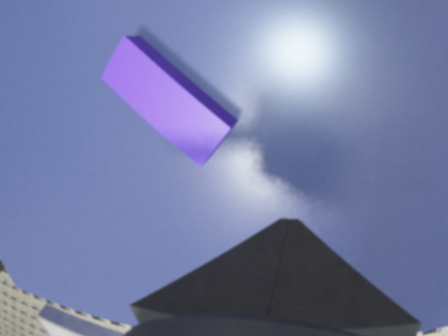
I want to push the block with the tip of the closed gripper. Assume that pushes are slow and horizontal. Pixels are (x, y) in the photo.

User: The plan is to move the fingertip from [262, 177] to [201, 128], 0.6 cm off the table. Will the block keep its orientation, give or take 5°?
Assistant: Yes
